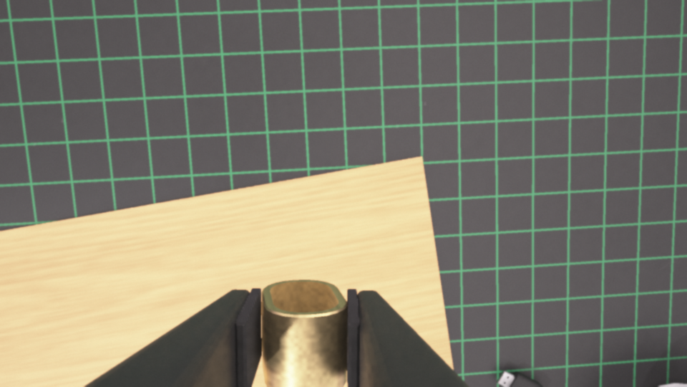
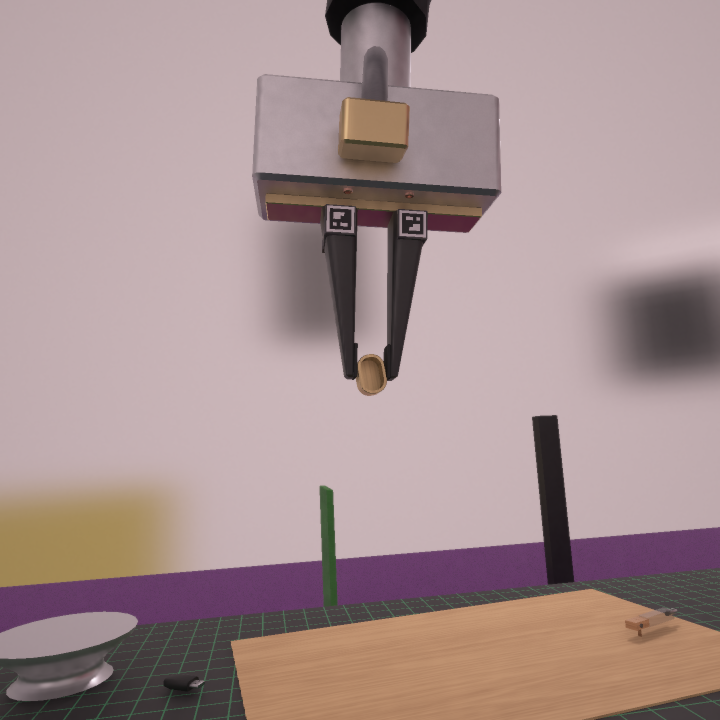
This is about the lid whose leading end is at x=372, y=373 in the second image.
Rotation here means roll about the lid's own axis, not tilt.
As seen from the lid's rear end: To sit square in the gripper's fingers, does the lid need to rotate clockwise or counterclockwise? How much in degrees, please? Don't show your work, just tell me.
counterclockwise, 11.0 degrees

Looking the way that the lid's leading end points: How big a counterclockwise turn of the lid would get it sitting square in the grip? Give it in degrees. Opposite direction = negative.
11.0

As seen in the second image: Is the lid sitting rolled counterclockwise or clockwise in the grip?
counterclockwise

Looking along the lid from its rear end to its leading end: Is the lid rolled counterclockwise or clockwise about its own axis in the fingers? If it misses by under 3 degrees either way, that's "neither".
clockwise
